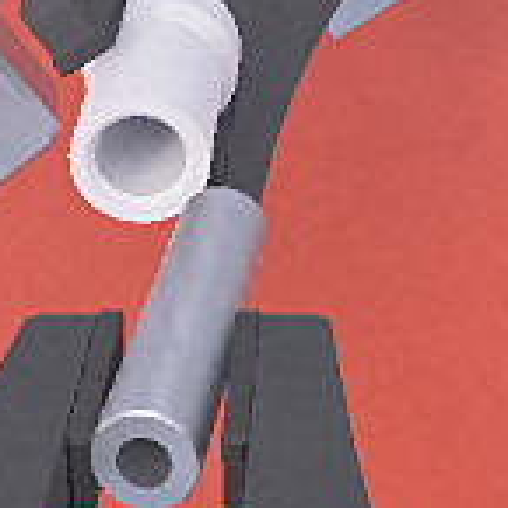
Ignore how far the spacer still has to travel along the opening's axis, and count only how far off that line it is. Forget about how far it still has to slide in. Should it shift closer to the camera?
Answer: Yes

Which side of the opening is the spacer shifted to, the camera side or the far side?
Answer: The far side, 2.4 mm.

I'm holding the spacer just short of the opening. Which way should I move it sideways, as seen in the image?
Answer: Left.

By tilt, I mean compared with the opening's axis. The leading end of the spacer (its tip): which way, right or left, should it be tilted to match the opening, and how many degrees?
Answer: Left, 7°

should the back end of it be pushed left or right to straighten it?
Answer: right

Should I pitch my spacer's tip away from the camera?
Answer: No.

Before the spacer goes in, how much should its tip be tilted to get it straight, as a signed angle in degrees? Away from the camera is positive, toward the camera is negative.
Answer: -2°
